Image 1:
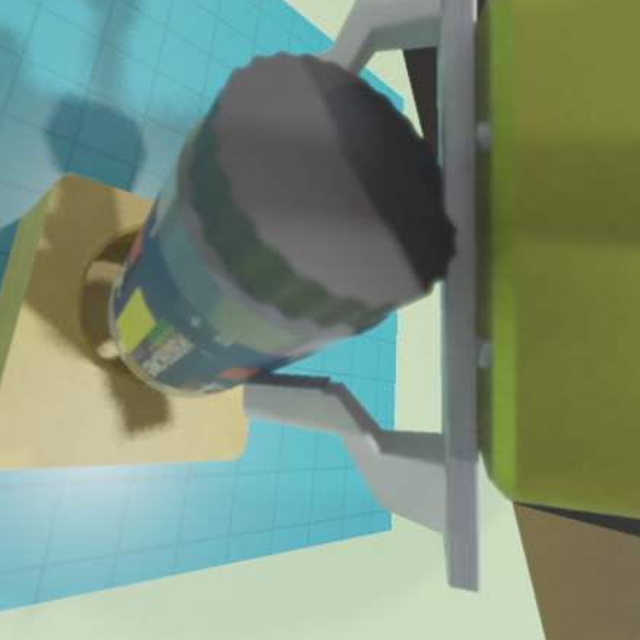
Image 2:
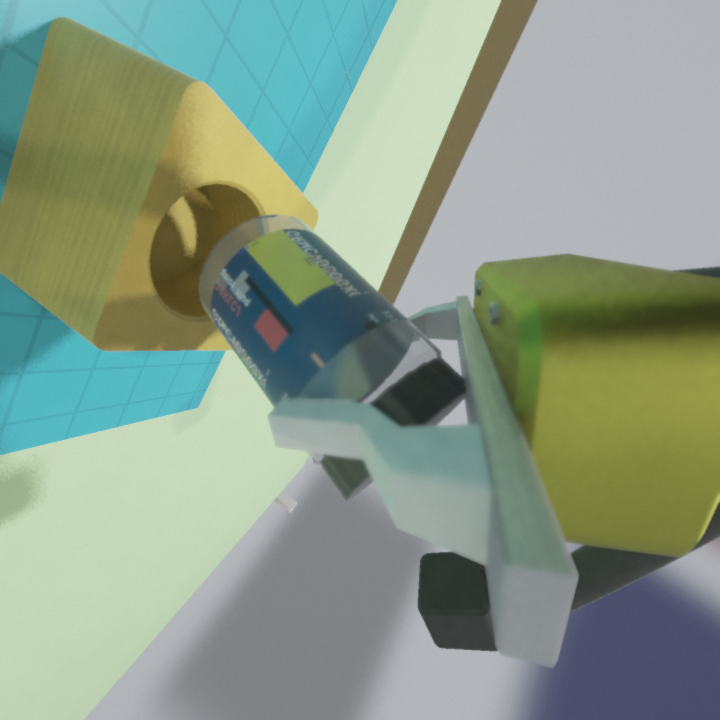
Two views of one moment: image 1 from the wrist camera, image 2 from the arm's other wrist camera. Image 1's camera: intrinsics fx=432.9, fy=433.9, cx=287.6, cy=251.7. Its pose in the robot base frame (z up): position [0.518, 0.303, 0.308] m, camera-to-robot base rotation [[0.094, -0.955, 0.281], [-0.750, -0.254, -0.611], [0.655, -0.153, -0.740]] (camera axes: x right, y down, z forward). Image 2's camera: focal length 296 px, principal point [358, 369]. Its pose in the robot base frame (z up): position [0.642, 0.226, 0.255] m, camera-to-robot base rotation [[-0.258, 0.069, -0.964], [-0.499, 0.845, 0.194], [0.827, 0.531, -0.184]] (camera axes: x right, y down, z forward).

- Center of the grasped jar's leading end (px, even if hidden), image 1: [193, 314]
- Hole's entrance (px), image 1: [163, 301]
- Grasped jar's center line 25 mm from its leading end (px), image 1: [222, 287]
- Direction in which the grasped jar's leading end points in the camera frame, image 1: [-0.48, 0.41, 0.77]
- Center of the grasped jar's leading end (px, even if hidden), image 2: [264, 276]
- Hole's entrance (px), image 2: [220, 259]
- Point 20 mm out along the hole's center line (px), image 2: [259, 283]
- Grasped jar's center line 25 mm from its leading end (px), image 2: [300, 317]
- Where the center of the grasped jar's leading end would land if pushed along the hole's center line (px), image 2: [231, 256]
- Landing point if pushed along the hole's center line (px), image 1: [168, 317]
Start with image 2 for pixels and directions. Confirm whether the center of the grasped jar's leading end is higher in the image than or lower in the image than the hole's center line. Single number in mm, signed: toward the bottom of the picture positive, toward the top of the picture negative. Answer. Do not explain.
-3
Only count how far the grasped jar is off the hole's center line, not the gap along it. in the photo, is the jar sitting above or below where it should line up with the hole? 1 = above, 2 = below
1
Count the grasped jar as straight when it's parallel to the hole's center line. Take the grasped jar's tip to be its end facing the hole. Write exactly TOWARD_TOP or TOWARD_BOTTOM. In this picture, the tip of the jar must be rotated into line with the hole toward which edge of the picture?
TOWARD_BOTTOM
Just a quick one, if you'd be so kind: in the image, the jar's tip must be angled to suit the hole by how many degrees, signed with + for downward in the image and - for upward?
+14°
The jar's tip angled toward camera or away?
away
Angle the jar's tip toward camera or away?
toward
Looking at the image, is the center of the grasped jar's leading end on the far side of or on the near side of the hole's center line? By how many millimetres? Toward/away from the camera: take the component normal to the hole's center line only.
Far side, 5 mm
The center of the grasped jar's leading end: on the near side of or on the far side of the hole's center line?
Far side
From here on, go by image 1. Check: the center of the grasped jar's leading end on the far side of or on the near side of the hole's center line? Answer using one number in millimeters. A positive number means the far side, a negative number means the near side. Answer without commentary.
1
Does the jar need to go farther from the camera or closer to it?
Closer to the camera, by 1 mm.
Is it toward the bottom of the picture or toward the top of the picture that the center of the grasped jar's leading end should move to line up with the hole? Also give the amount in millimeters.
Up, 6 mm
